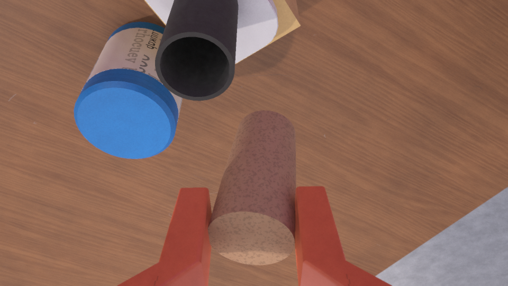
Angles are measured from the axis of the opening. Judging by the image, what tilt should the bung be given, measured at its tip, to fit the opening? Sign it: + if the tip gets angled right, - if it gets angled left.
-7.0°
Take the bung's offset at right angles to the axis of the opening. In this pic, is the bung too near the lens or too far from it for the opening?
Too far
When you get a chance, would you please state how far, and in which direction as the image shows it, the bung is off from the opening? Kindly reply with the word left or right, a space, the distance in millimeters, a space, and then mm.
right 23.7 mm
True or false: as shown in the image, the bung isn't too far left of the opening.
True
